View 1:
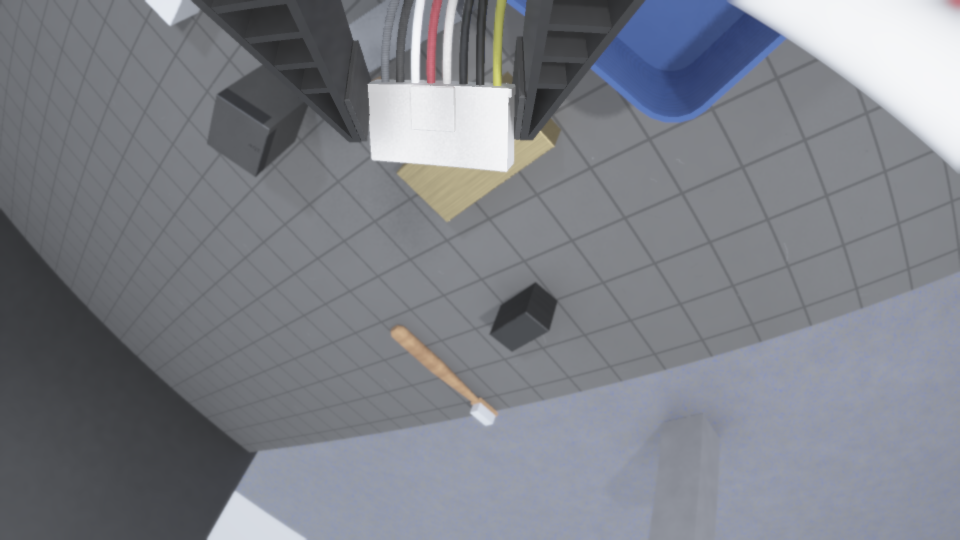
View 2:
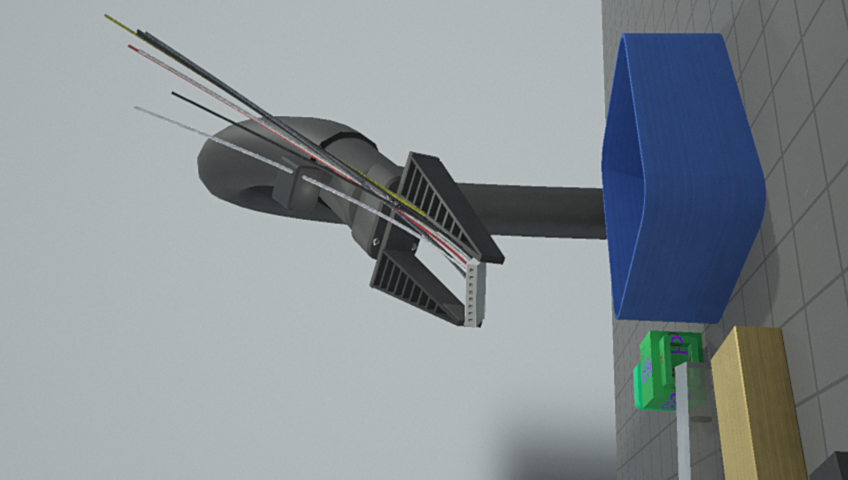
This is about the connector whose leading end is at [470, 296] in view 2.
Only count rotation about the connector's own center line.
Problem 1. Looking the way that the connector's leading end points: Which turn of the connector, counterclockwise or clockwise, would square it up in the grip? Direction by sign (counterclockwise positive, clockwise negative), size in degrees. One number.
+17
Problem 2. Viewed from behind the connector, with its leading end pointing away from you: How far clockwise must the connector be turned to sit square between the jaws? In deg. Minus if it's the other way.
-17
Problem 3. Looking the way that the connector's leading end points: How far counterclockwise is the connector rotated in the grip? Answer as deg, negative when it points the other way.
-17
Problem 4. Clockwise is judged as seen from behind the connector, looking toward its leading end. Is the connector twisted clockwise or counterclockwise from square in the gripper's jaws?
clockwise
